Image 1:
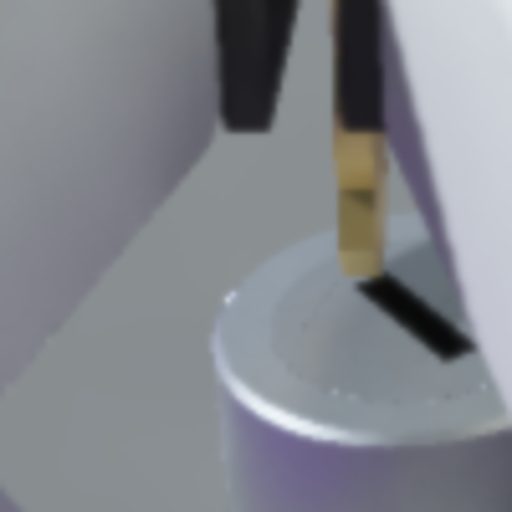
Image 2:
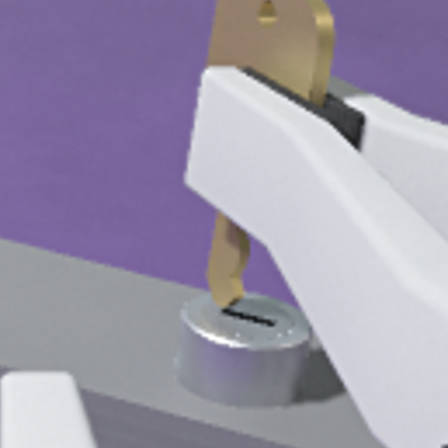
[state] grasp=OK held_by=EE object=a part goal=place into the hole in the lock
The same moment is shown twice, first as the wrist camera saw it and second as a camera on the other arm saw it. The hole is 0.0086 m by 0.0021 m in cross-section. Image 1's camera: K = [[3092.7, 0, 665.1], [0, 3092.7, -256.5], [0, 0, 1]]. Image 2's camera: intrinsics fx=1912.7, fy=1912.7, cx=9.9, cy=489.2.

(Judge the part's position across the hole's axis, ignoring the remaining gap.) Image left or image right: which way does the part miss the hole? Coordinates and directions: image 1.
Image left

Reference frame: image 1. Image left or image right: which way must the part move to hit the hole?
Image right

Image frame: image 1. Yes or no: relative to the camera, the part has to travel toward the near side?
Yes

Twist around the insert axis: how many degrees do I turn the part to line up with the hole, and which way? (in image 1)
37°, counterclockwise

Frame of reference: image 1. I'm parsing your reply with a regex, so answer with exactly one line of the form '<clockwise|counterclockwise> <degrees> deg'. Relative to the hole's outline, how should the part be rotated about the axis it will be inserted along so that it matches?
counterclockwise 37 deg
